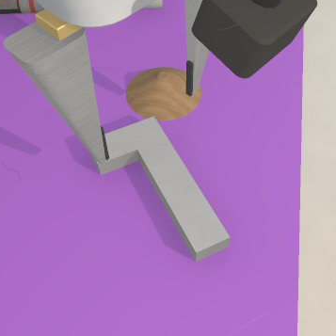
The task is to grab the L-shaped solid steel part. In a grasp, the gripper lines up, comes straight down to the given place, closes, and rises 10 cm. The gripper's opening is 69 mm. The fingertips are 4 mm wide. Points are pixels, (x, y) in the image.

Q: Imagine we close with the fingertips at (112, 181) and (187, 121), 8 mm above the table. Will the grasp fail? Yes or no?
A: No
